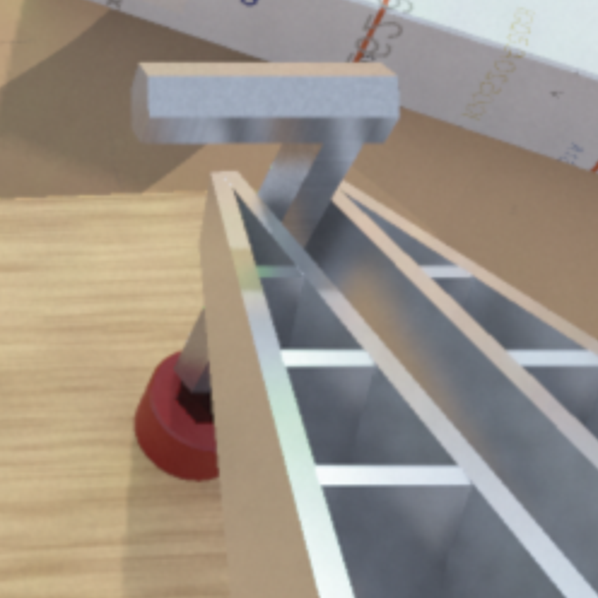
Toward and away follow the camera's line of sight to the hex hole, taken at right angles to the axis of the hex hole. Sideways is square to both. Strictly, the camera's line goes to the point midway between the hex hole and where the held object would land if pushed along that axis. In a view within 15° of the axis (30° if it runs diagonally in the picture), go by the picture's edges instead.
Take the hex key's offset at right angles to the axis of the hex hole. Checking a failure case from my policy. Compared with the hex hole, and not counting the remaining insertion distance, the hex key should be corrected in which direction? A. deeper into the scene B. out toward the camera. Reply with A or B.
B
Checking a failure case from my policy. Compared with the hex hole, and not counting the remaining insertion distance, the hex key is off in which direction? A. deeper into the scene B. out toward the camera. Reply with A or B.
A
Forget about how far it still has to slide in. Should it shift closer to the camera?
Yes
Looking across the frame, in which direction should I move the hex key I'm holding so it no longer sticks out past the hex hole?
To the right.
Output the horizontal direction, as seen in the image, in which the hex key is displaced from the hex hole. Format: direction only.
left
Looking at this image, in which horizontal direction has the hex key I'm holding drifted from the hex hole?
To the left.
